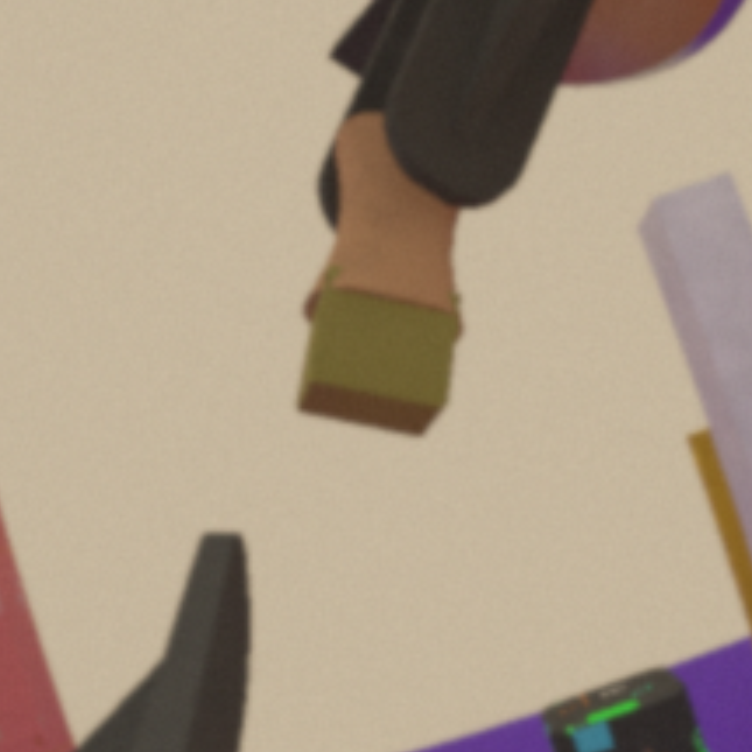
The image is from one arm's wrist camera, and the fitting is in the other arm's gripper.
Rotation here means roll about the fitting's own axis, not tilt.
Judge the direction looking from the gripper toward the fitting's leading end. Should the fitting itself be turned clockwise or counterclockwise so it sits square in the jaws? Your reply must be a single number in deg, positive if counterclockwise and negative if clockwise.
17
